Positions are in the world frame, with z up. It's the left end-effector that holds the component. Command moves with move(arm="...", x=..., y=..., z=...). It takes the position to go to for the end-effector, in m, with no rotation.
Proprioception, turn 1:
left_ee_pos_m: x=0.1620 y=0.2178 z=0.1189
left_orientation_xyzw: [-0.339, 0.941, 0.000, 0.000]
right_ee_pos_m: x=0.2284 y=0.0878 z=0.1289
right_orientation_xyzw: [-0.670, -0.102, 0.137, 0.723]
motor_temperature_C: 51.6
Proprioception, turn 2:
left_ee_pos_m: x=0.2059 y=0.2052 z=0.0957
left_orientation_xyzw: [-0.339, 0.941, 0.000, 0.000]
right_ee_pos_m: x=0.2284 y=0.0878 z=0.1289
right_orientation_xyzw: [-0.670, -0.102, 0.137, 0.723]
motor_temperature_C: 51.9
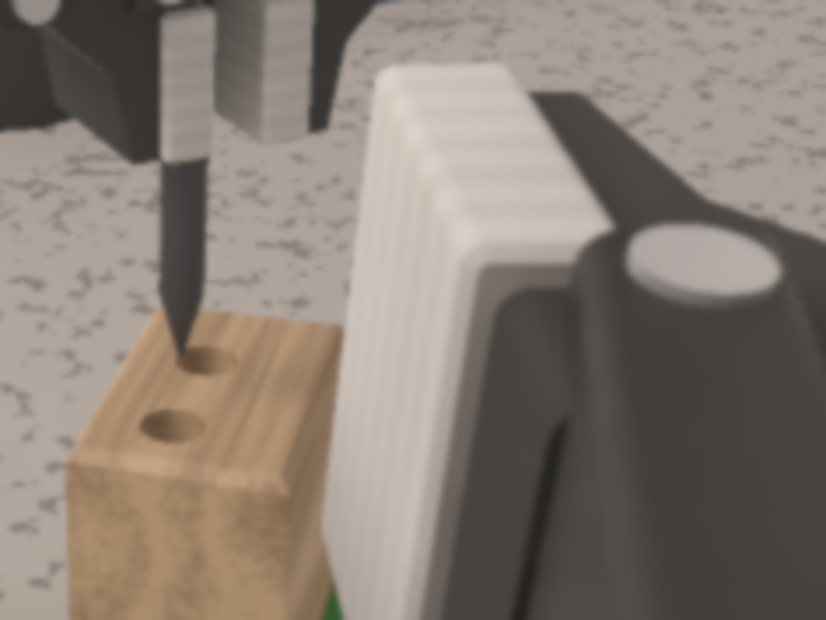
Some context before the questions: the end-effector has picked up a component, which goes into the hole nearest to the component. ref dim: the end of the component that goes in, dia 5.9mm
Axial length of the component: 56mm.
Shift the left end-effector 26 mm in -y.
move(arm="left", x=0.2059, y=0.1792, z=0.0957)
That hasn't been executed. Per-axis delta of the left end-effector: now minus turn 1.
x=0.0439 y=-0.0126 z=-0.0232
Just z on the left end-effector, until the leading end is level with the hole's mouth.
move(arm="left", x=0.2059, y=0.2052, z=0.0874)
